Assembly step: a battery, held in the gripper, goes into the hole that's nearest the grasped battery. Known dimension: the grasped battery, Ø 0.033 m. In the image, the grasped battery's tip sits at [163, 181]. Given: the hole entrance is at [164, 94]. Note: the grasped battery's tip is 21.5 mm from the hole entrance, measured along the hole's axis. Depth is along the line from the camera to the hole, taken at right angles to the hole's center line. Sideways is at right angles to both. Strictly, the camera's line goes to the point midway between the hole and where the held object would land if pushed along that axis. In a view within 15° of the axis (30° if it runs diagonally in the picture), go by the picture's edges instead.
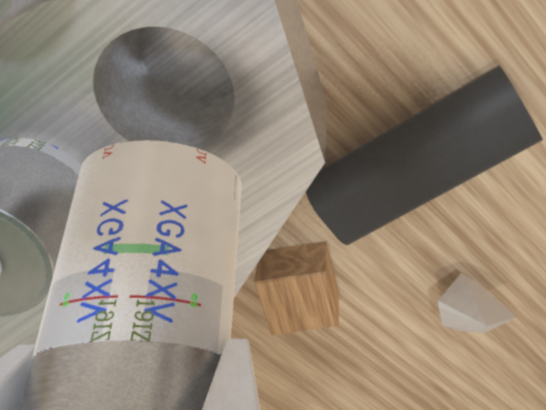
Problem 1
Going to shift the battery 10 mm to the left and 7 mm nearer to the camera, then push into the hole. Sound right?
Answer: No. Tilt the battery's tail end 17° to the left and 23° nearer to the camera, pivoting on its tip. Then make that move, and guide it straight in.
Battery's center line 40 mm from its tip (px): [132, 379]
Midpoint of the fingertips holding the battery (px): [138, 361]
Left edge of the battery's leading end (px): [82, 163]
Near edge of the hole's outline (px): [196, 38]
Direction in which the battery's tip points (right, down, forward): [-0.05, -0.83, 0.56]
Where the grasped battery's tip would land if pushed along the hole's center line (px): [187, 135]
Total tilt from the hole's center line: 29°
